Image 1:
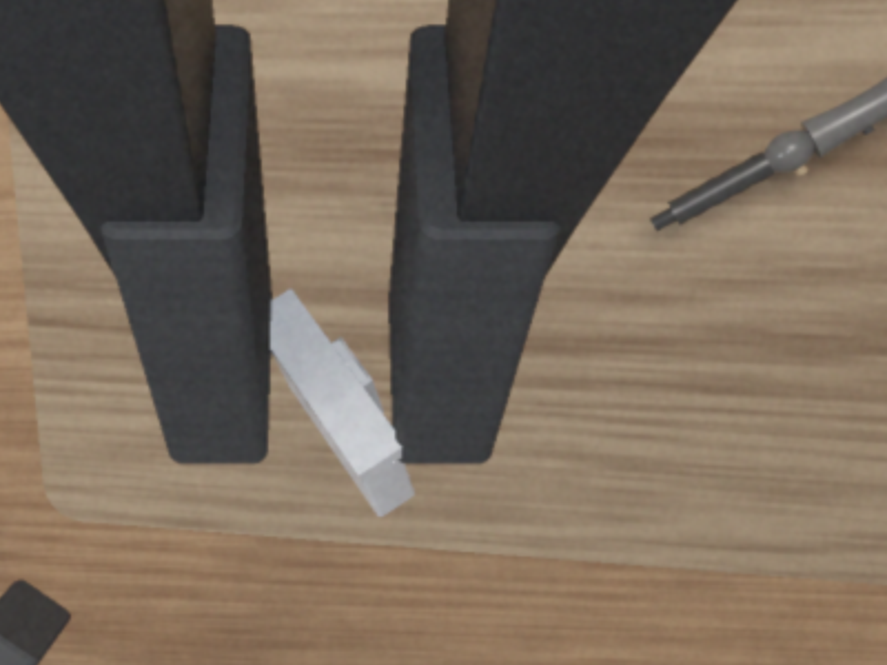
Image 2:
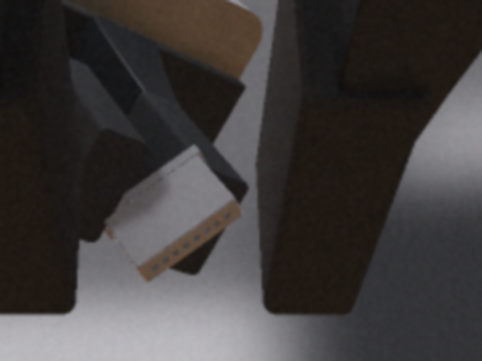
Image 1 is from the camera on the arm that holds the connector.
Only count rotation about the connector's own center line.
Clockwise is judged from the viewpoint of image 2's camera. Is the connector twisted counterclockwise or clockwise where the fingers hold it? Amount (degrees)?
32 degrees clockwise
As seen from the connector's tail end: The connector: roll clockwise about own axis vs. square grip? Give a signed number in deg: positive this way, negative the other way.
-32
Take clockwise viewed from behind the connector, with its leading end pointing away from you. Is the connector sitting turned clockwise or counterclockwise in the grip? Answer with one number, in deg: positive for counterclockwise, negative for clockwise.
32
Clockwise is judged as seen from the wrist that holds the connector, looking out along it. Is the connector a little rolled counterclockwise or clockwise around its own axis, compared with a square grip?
counterclockwise
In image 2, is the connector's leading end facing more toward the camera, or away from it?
toward
